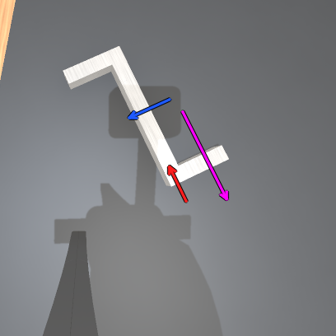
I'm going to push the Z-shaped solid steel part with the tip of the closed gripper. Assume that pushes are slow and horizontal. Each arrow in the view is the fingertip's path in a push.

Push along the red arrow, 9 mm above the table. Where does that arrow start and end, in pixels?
From (186, 201) to (169, 166)

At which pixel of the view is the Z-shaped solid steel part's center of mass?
(142, 116)

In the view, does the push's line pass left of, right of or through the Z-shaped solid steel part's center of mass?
Through it

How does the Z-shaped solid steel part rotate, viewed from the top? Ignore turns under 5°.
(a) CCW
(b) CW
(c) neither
c
